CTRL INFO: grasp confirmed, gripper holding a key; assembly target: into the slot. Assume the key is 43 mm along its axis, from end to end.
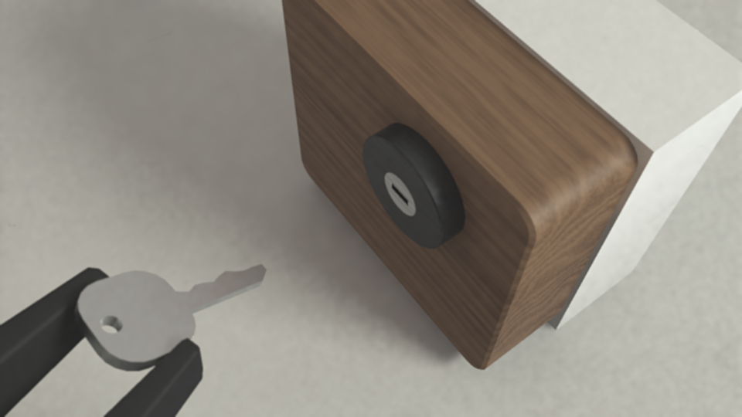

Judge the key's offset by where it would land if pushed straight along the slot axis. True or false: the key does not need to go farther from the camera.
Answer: False

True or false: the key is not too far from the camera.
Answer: True

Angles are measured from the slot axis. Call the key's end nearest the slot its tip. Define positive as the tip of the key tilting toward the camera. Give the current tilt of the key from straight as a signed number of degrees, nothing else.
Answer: -31

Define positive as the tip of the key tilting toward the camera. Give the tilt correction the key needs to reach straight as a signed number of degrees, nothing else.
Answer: 31

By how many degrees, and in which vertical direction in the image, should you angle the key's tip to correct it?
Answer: 8° up

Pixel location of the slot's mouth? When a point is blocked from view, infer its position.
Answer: (400, 194)

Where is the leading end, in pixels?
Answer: (262, 269)

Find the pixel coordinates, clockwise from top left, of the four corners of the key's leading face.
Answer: (261, 263), (266, 269), (263, 275), (258, 269)

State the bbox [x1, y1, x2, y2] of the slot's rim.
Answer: [391, 182, 408, 206]

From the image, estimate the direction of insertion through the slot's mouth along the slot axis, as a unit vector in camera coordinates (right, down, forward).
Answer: [0.80, -0.50, 0.32]

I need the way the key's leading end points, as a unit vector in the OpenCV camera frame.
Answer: [0.61, -0.22, 0.76]

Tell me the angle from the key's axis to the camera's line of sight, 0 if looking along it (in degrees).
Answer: 50

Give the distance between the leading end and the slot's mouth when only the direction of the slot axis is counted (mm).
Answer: 38.7

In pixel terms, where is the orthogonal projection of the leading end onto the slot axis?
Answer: (266, 278)

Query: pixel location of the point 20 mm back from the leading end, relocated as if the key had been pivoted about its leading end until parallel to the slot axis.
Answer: (184, 318)

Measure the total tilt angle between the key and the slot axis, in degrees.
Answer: 32
